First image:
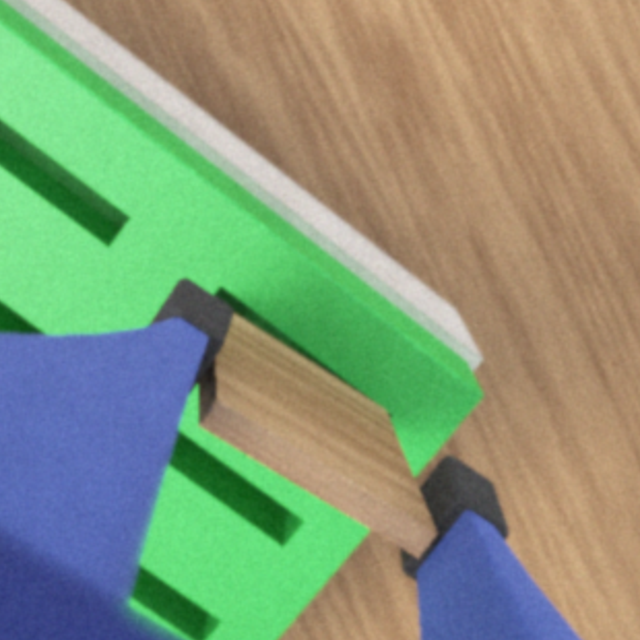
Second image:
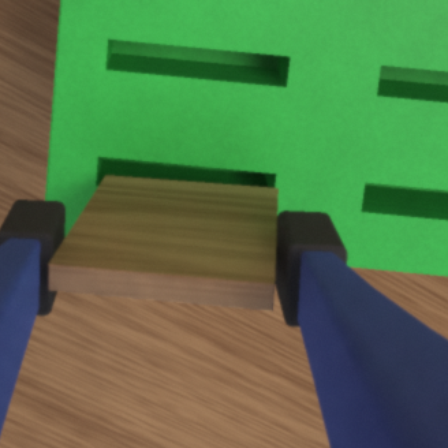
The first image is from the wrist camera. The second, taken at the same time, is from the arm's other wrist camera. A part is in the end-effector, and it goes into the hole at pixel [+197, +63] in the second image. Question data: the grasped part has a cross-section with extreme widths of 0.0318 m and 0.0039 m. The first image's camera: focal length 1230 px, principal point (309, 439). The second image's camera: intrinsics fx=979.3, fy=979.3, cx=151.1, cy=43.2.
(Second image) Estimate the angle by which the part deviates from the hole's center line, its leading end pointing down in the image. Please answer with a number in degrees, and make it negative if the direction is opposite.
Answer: +1
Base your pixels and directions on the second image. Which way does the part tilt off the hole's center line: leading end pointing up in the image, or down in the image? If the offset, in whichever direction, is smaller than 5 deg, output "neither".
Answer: neither
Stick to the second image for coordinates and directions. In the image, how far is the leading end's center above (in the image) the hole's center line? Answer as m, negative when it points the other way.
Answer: -0.0231
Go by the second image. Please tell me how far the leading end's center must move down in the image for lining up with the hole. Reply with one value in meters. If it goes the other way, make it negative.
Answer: -0.0231
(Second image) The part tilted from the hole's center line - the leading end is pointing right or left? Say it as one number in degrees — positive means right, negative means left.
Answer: +6
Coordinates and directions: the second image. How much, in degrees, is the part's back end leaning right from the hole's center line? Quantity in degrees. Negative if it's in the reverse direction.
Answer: -6
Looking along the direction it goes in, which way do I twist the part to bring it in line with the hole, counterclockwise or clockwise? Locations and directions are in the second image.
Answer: Twist it 3° clockwise.
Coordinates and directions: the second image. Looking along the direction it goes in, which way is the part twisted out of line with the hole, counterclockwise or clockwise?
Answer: It's twisted 3° counterclockwise out of line.
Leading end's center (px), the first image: (293, 365)
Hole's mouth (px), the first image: (210, 474)
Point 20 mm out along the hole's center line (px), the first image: (199, 519)
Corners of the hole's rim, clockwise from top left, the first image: (135, 397), (305, 521), (283, 547), (113, 425)
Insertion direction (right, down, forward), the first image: [0.00, -0.30, 0.95]
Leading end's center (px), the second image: (190, 191)
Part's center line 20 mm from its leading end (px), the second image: (178, 228)
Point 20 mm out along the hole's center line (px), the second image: (199, 86)
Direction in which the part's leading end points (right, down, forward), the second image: [0.14, -0.15, 0.98]
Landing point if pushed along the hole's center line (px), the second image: (190, 183)
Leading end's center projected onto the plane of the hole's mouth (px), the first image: (294, 358)
